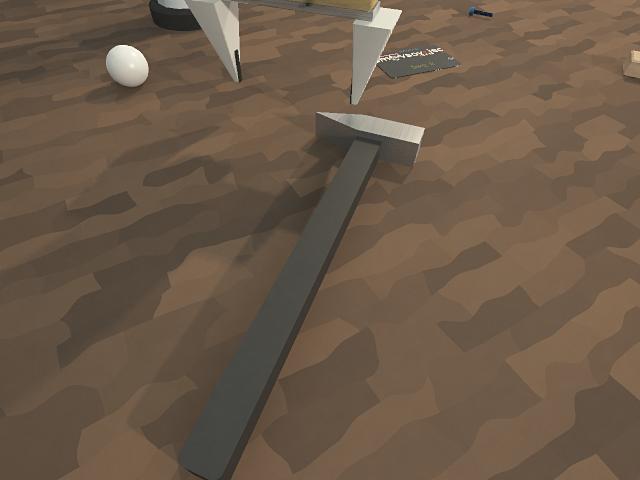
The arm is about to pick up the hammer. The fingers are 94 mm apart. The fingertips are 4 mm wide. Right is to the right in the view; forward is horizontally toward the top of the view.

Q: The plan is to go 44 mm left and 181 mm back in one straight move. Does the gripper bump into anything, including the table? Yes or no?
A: No
